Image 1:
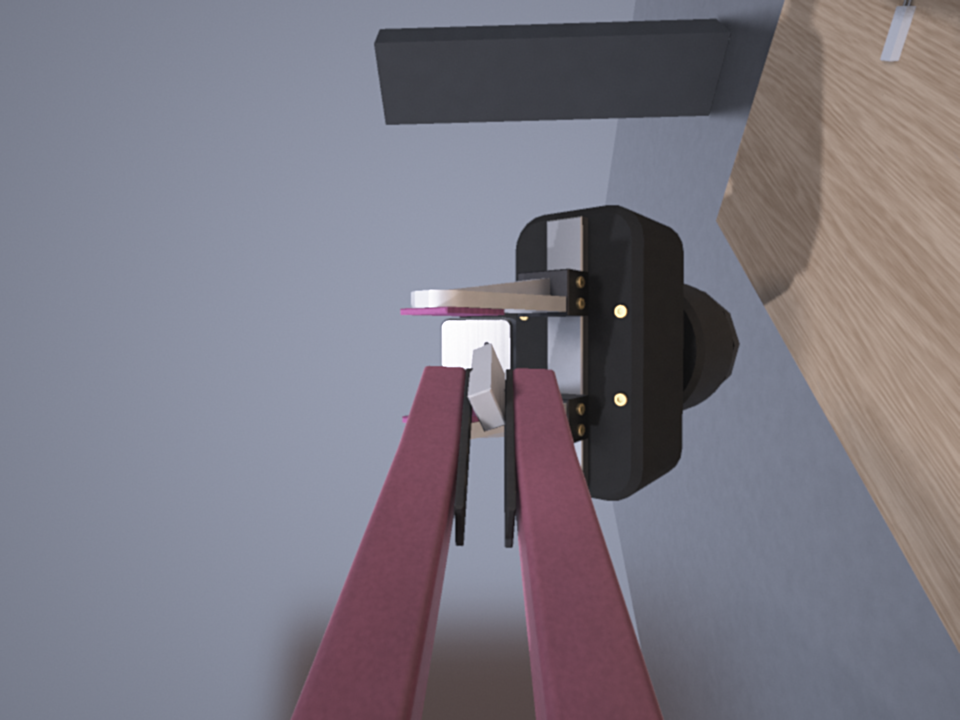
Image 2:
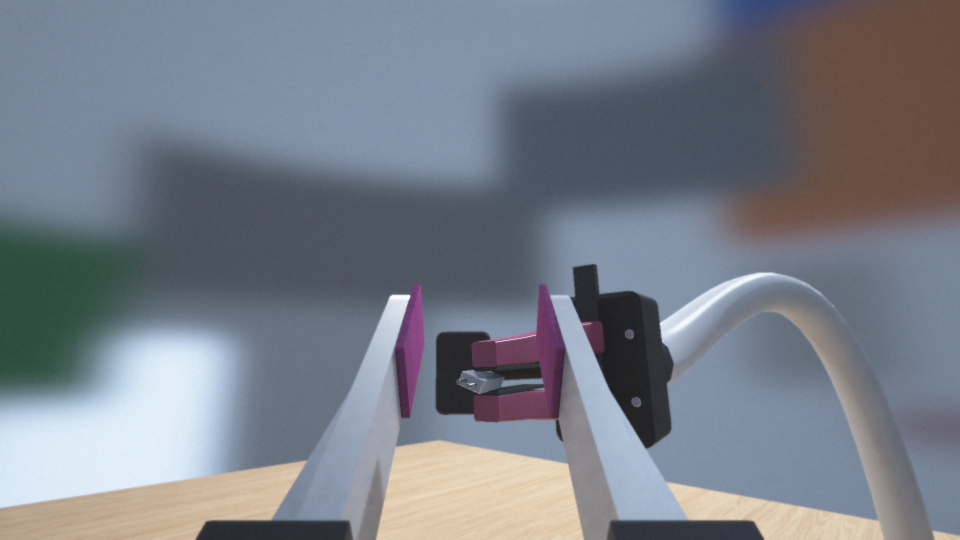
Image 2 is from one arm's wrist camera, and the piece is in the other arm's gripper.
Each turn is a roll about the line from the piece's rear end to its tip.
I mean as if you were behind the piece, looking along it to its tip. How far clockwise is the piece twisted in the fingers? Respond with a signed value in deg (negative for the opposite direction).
-23
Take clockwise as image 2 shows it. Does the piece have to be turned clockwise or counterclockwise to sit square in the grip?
counterclockwise
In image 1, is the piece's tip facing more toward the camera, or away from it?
away
